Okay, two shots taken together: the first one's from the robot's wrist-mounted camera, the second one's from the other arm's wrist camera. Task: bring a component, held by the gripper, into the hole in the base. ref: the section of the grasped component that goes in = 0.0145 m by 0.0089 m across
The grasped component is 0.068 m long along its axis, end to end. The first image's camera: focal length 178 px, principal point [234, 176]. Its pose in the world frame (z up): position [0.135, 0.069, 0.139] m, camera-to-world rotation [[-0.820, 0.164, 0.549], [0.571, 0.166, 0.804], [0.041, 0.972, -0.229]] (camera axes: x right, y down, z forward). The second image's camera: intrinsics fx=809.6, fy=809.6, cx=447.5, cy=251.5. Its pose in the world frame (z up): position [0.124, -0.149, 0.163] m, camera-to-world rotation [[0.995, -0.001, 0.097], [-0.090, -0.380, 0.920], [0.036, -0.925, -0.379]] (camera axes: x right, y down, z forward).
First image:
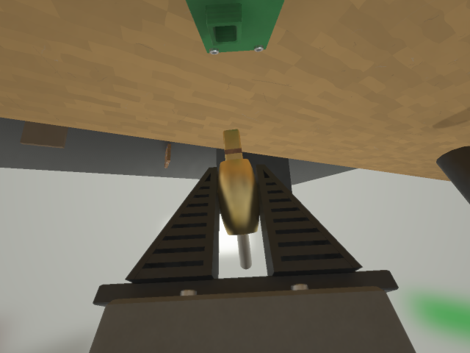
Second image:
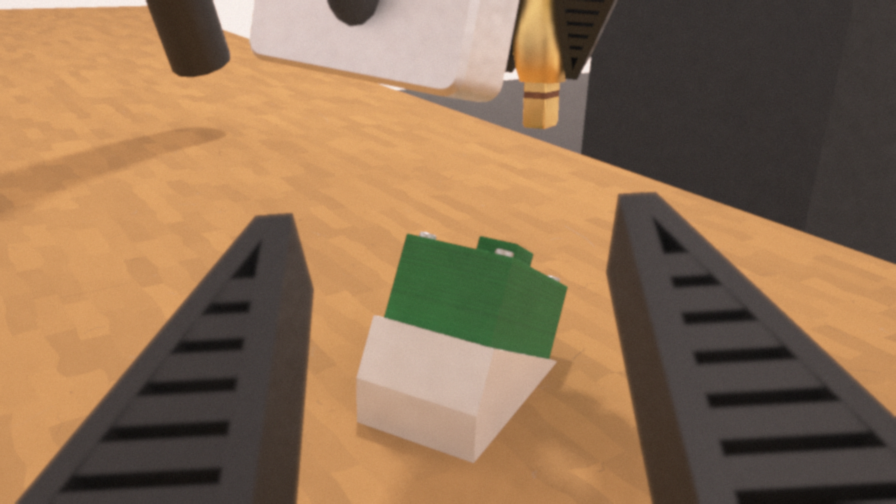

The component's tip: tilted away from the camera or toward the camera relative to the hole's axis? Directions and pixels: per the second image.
Away
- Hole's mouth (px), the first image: [225, 35]
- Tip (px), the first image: [231, 134]
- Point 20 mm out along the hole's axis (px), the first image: [228, 81]
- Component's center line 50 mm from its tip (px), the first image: [241, 226]
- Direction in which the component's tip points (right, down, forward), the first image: [-0.11, -0.98, 0.15]
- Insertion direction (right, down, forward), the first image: [-0.05, -0.96, -0.28]
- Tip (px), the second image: [540, 126]
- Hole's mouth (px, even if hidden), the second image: [507, 244]
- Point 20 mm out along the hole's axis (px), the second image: [521, 192]
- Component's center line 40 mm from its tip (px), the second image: [545, 14]
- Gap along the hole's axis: 46.3 mm
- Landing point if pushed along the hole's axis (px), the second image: [508, 245]
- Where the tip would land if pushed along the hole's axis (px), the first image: [225, 37]

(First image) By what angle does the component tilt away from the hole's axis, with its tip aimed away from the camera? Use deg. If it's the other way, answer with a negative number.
25

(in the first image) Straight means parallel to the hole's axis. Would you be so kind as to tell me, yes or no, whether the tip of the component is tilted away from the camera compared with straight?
Yes
